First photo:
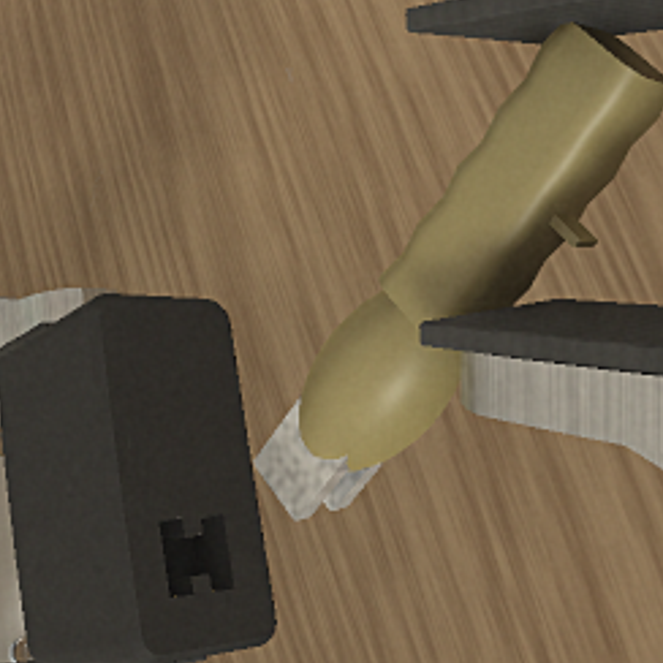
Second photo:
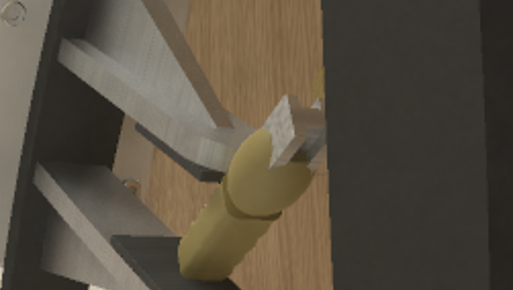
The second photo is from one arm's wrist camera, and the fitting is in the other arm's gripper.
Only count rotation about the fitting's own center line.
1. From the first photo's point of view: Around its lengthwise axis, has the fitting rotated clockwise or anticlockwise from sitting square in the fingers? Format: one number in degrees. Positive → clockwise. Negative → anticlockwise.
7
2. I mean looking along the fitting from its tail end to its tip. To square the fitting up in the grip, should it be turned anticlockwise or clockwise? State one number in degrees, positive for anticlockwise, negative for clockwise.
7
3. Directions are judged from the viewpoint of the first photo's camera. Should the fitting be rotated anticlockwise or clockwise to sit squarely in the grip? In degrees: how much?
7° anticlockwise
